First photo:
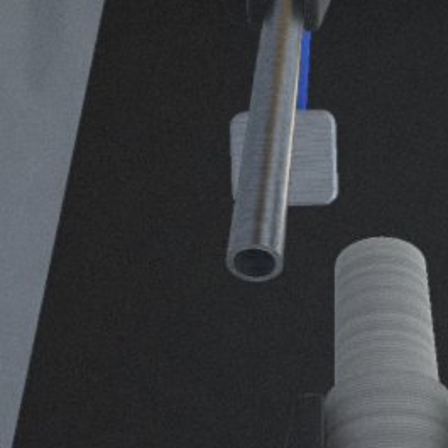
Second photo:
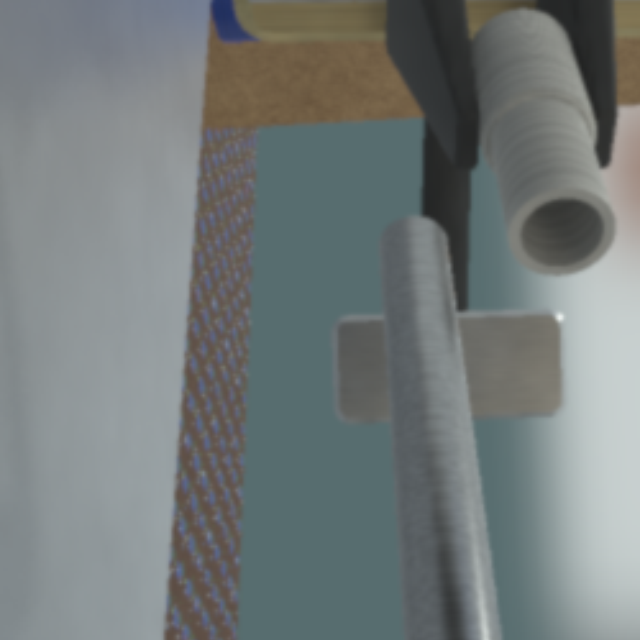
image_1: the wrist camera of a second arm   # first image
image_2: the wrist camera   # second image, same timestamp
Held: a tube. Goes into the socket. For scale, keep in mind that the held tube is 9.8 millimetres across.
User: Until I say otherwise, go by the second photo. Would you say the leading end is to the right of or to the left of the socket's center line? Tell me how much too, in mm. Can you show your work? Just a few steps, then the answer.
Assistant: Leading end at (412, 244), socket at (562, 233)
Gap along the axis ≈ 0.2 mm
Pushed straight in, it lands at (412, 243)
Its miss has a component of 149.1 px left
Scale that way ≈ 6.99 px/mm
Offset = 149.1 / 6.99 = 21.3 mm
Answer: left, 21.3 mm

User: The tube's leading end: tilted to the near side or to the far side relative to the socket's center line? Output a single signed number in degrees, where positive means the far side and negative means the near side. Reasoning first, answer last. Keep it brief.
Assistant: If it were straight, the tube would be seen about 36° from end-on
It's seen about 36° from end-on
Its back end leans 36 - 36 = 0°
Answer: 0

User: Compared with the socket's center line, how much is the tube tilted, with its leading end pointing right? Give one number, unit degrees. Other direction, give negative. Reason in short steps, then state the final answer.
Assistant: Leading end at (412, 244)
50 mm back along its center line: (439, 508)
If it were straight, that would be at (435, 508)
The difference has a component of 4.4 px right
At about 8.94 px/mm, that's 4.4 / 8.94 = 0.5 mm
Its back end leans asin(0.5 / 50) = 1° that way, so its leading end points left
Answer: -1
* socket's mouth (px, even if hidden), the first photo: (380, 267)
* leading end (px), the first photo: (254, 262)
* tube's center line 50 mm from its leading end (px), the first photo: (275, 87)
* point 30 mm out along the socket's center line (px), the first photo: (373, 151)
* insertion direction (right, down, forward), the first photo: [0.00, 0.64, -0.77]
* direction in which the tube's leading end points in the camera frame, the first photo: [-0.01, 0.64, -0.77]
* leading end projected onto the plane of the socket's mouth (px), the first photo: (254, 263)

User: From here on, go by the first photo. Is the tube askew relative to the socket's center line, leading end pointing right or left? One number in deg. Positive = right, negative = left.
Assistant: -1
